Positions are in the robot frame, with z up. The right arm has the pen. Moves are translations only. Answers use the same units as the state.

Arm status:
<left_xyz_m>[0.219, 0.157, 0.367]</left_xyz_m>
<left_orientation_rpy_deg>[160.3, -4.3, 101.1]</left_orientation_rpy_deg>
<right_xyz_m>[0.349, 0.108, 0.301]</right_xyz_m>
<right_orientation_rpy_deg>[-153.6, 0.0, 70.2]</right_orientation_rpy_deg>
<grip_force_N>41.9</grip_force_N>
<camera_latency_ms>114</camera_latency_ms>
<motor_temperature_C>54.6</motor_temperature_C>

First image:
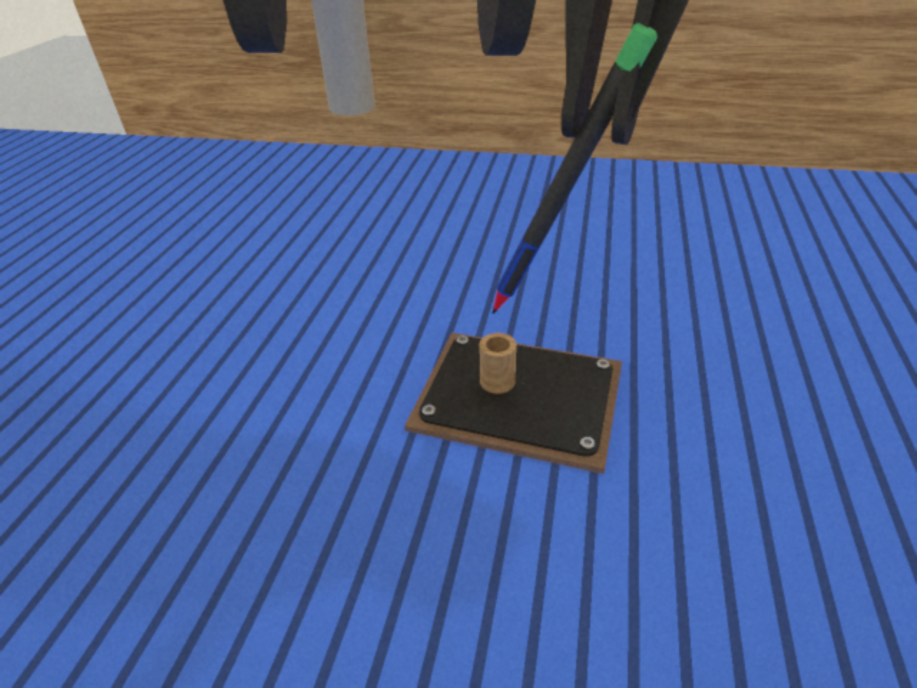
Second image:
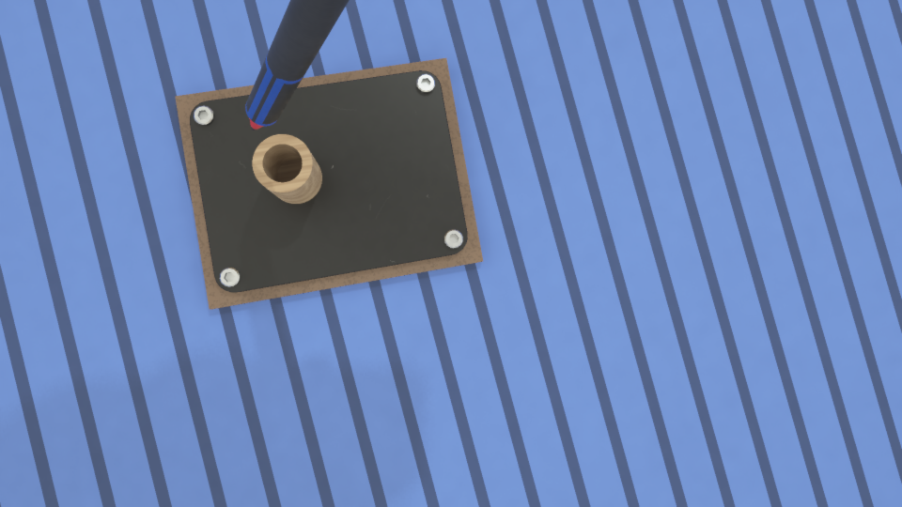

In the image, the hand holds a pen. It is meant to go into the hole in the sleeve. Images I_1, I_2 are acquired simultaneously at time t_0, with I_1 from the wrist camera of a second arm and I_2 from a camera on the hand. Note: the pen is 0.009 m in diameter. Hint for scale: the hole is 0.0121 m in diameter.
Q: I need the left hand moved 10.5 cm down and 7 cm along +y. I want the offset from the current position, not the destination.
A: [0.000, 0.070, -0.105]
